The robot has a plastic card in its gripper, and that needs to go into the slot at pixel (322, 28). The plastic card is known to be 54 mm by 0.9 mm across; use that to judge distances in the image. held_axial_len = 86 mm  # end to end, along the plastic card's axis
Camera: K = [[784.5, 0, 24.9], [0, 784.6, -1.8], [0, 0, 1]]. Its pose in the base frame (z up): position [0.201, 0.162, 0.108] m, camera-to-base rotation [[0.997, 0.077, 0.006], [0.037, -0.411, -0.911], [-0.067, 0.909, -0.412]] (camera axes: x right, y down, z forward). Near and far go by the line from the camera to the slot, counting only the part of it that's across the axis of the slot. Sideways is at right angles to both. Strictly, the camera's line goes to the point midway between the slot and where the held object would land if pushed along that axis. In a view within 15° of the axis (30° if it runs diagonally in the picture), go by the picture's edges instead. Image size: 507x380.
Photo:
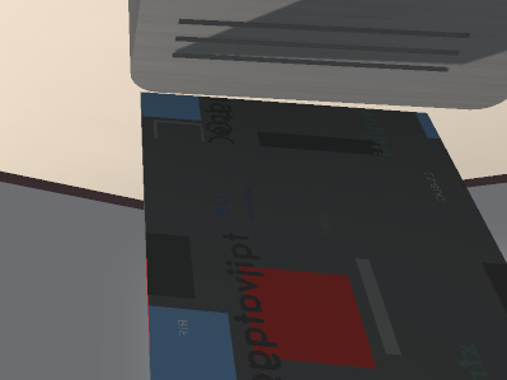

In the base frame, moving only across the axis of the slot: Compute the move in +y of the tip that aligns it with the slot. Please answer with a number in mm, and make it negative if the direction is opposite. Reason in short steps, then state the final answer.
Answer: Move right ≈ 10.5 mm, along [0.91, 0.40, -0.13]
Move away from the camera ≈ -8.1 mm, along [0.42, -0.84, 0.33]
y: 10.5 × 0.4 + -8.1 × -0.84 = 11.0 mm
Answer: 11.0
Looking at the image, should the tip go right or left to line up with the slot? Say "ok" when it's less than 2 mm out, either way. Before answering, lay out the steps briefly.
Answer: Tip at [281, 103], slot at [322, 28]
Gap along the axis ≈ 9.7 mm
Pushed straight in, it lands at [273, 65]
Its miss has a component of 56.0 px left
Scale that way ≈ 5.35 px/mm
Offset = 56.0 / 5.35 = 10.5 mm
Answer: right
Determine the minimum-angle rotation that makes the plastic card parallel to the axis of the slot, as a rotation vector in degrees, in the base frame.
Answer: [14, 3, -1]
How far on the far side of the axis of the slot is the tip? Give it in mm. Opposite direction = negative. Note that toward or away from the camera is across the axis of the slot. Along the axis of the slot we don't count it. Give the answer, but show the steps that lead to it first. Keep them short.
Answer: Tip at [281, 103], slot at [322, 28]
Gap along the axis ≈ 9.7 mm
Pushed straight in, it lands at [273, 65]
Its miss has a component of 27.0 px away from the camera
Scale that way ≈ 3.35 px/mm
Offset = 27.0 / 3.35 = 8.1 mm
Answer: 8.1
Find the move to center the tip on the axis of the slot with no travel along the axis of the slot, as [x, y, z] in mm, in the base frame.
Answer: [6.1, 11.0, -4.1]
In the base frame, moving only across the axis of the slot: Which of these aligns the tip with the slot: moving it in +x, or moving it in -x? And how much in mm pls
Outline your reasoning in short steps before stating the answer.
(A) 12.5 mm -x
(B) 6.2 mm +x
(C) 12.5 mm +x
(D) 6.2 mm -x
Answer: Move right ≈ 10.5 mm, along [0.91, 0.40, -0.13]
Move away from the camera ≈ -8.1 mm, along [0.42, -0.84, 0.33]
x: 10.5 × 0.91 + -8.1 × 0.42 = 6.2 mm
Answer: B
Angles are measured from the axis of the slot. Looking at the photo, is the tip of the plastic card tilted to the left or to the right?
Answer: To the left.
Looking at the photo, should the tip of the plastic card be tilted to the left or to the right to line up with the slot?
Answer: To the right.
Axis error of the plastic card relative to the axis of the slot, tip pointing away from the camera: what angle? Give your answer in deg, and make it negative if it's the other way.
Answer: 14
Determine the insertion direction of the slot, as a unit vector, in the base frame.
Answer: [0.02, -0.36, -0.93]
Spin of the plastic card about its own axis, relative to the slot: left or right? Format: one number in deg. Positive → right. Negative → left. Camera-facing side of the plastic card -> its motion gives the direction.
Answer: 0
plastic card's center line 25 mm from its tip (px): [307, 196]
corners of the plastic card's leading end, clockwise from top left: [147, 91], [419, 111], [417, 115], [147, 95]
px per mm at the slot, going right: 5.6
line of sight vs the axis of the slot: 48°
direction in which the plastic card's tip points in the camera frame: [0.11, -0.50, 0.86]
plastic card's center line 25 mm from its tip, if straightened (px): [304, 219]
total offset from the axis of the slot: 13.2 mm
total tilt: 14°
